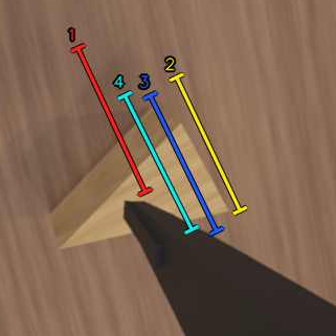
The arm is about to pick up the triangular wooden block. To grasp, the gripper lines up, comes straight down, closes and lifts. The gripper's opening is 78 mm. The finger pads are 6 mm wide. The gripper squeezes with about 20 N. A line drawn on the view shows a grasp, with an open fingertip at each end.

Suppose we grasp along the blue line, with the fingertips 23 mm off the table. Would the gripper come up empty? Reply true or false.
false
